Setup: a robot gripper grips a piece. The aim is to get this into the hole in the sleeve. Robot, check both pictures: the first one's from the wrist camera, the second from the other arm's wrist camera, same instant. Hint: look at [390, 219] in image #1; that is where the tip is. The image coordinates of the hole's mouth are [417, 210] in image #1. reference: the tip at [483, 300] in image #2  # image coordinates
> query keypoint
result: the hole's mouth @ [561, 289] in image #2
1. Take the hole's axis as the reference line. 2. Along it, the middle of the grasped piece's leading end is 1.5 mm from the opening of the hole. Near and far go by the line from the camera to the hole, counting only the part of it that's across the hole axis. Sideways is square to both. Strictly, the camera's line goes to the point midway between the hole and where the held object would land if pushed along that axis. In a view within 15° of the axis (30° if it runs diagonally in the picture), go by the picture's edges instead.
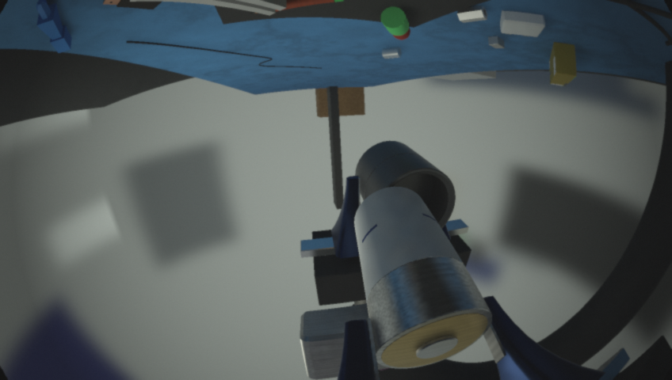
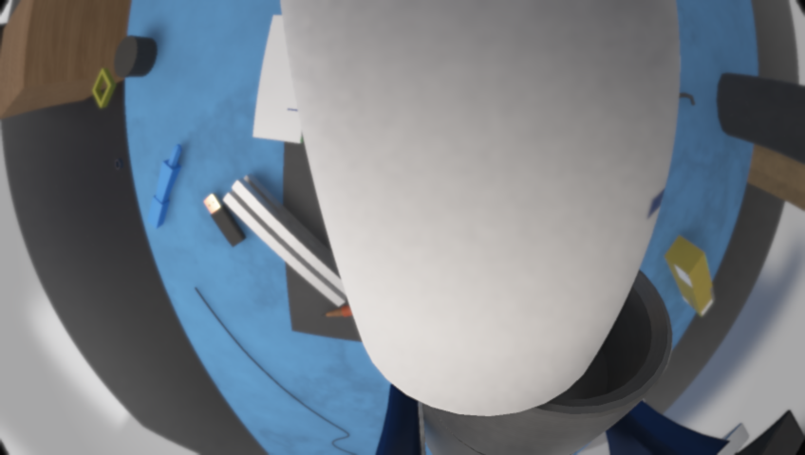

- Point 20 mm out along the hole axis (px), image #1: [437, 236]
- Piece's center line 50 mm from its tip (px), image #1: [425, 313]
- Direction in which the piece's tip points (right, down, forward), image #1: [-0.03, -0.45, 0.89]
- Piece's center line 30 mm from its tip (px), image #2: [484, 46]
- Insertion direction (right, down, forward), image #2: [0.03, 0.87, 0.49]
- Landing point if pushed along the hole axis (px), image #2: [481, 307]
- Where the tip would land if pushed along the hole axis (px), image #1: [389, 217]
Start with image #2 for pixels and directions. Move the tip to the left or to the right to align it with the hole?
Right
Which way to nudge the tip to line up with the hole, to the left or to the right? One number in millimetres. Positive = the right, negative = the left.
10.6
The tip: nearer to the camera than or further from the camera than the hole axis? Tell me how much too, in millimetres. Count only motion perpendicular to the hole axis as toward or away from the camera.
Nearer, 8.9 mm
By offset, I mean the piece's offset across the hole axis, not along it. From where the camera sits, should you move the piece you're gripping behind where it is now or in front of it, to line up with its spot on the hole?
Behind
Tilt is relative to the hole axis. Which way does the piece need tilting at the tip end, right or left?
Left
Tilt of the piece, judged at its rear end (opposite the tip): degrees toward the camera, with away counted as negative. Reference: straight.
3°
